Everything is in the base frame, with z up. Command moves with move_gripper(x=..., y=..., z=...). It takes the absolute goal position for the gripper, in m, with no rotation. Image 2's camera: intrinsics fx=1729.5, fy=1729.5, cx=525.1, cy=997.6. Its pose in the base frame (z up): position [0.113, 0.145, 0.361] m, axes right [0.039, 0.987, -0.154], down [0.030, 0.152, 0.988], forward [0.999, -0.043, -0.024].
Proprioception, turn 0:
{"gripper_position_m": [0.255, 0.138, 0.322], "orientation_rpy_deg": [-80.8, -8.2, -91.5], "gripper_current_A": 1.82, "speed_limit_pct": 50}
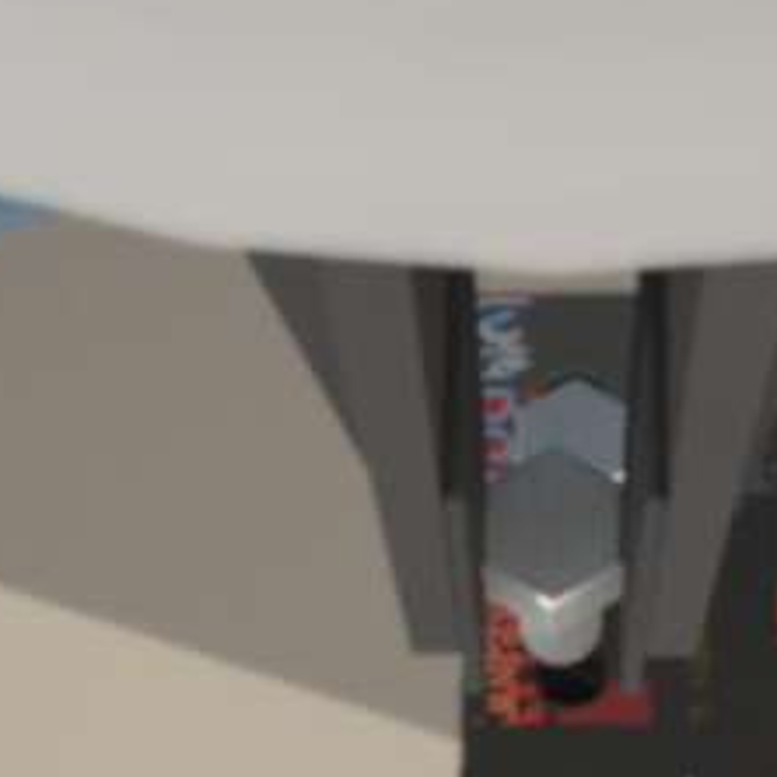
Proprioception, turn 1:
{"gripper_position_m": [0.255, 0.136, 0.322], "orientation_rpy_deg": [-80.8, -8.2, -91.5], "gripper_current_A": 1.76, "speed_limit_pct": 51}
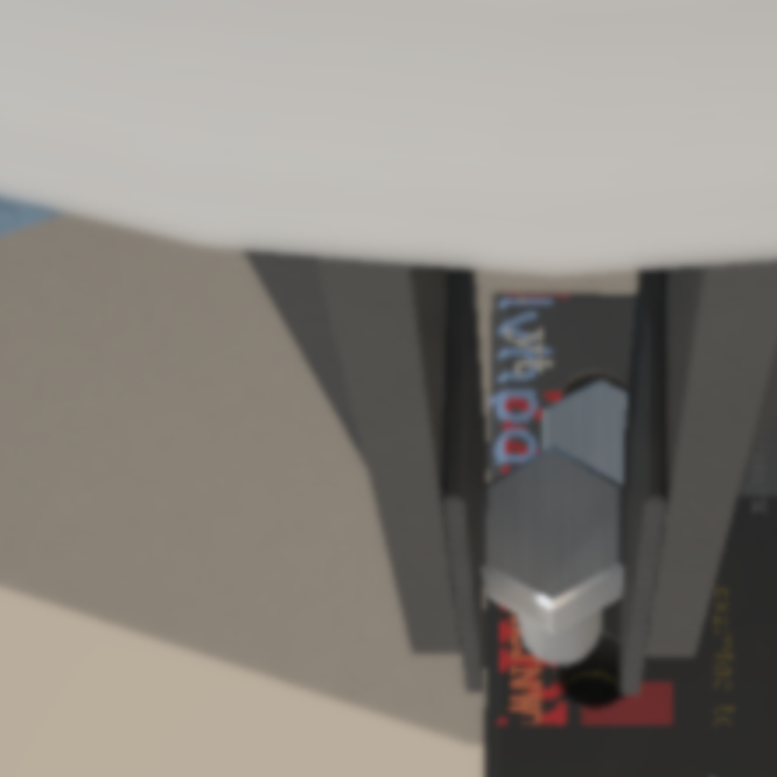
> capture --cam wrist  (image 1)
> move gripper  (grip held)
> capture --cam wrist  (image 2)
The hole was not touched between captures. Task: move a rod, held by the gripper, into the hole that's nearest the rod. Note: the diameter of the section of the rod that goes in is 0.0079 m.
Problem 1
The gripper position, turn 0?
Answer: [0.255, 0.138, 0.322]
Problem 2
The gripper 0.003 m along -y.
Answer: move_gripper(x=0.255, y=0.133, z=0.322)
